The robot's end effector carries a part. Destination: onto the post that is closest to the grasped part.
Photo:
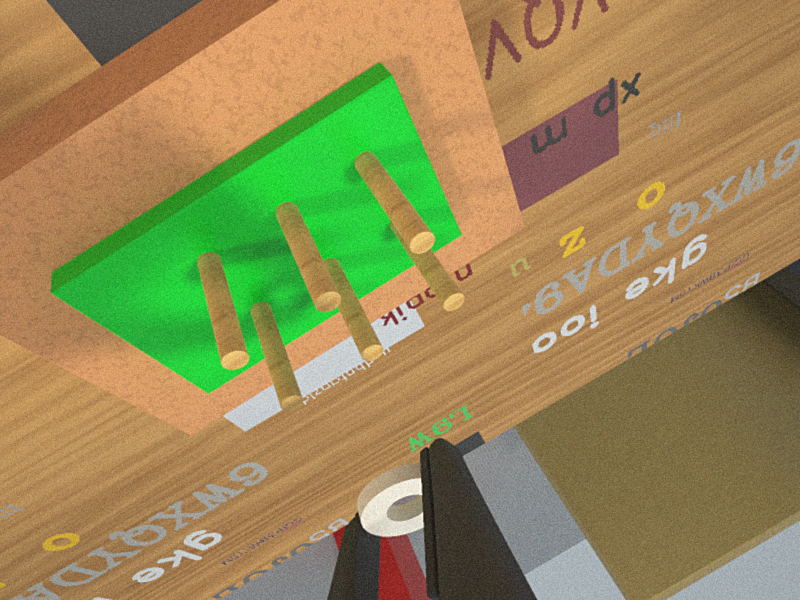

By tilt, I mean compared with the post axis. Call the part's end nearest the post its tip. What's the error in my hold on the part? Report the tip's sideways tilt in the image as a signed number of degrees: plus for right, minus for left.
5°
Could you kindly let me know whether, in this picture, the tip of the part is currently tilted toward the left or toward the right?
The tip is tilted toward the right.
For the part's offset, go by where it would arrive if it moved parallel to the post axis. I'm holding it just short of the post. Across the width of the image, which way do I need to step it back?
To the right.
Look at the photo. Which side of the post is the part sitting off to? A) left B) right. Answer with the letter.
A
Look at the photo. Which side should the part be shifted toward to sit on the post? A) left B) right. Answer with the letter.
B
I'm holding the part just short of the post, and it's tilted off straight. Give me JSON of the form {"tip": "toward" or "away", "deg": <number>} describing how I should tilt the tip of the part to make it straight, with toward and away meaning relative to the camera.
{"tip": "toward", "deg": 9}
